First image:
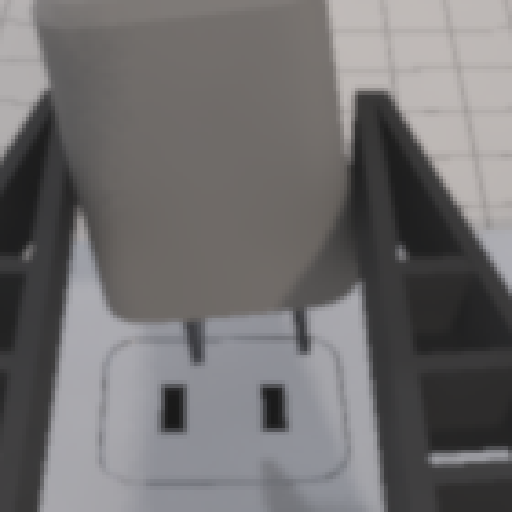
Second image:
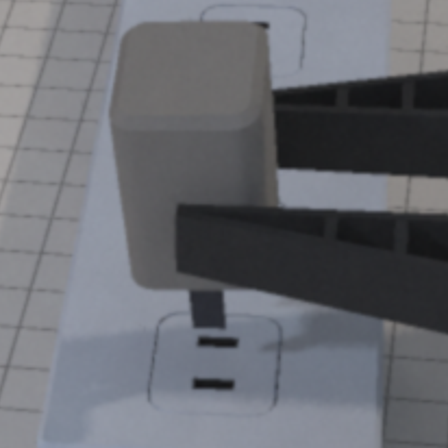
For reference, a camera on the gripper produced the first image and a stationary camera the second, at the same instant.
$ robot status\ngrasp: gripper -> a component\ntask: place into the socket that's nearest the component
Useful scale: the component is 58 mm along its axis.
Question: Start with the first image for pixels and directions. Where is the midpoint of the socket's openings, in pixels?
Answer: [223, 408]
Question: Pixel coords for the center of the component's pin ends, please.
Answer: [251, 343]
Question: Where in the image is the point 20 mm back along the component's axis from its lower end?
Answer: [229, 225]
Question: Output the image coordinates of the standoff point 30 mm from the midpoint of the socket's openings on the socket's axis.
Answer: [226, 251]
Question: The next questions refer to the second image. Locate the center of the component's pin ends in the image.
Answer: [212, 302]
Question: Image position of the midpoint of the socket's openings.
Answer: [215, 362]
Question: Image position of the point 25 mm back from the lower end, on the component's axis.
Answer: [203, 208]
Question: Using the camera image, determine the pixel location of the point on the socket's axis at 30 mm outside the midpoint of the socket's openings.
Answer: [216, 238]
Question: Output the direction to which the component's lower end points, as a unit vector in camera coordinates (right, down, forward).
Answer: [0.12, 0.62, 0.77]
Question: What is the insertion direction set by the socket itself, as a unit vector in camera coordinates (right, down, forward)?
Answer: [0.04, 0.73, 0.69]
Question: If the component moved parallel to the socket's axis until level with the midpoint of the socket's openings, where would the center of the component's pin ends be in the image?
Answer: [212, 352]
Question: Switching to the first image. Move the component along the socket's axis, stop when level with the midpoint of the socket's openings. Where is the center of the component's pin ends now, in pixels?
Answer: [249, 402]
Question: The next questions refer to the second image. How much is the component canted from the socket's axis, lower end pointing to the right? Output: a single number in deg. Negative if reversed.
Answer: 4
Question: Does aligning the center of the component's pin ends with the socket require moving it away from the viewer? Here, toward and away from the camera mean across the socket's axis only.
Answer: no
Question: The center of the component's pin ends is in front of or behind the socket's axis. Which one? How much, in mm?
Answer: behind, 3 mm
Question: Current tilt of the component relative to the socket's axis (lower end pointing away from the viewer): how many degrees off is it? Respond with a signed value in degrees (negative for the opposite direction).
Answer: 8
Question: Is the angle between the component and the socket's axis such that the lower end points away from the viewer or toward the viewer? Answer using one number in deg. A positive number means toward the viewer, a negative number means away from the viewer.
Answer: -8
